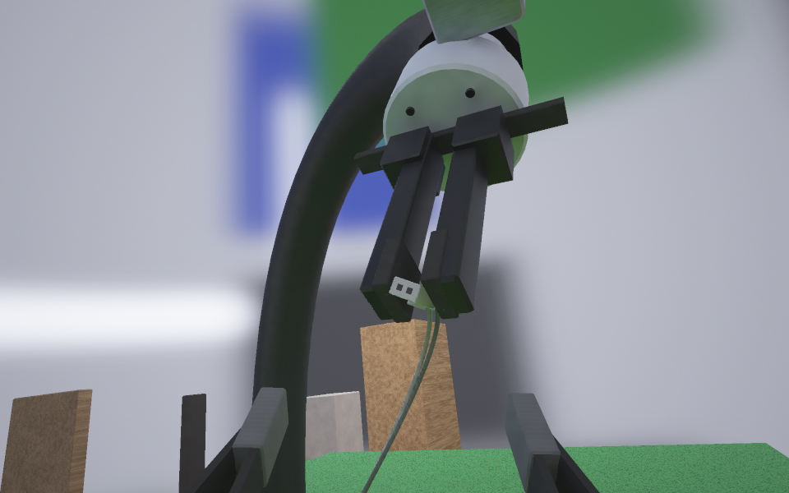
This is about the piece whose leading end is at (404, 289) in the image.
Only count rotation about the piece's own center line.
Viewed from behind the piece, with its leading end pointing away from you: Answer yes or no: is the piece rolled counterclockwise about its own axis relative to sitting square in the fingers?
yes

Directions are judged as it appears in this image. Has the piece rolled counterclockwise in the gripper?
no

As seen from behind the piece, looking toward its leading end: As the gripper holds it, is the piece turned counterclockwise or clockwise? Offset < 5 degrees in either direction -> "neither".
counterclockwise

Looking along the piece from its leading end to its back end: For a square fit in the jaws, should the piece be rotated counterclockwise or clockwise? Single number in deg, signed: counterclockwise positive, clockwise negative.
24
